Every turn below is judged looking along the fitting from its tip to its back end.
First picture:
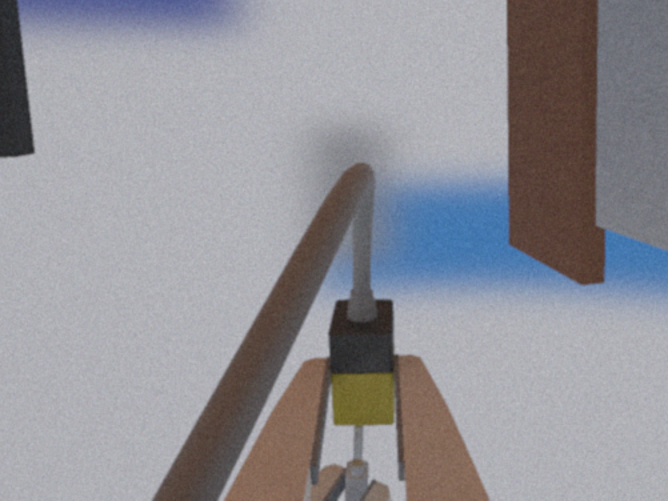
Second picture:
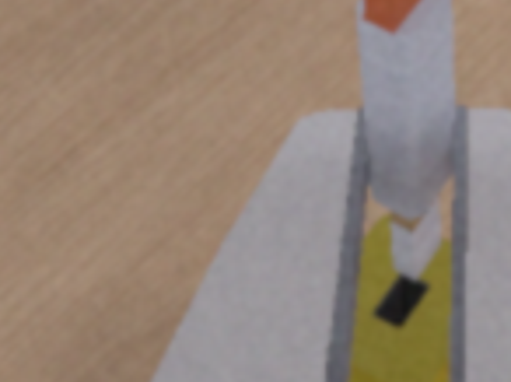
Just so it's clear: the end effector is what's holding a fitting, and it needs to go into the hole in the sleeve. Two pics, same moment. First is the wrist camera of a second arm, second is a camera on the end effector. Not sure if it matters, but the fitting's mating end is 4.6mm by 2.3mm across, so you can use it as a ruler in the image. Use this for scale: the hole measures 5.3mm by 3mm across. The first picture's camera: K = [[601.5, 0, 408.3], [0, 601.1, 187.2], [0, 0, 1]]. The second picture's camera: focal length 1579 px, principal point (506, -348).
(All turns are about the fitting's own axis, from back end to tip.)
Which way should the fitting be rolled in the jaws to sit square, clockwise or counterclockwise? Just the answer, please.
clockwise

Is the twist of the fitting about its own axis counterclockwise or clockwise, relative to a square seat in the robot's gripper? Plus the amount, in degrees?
31° counterclockwise
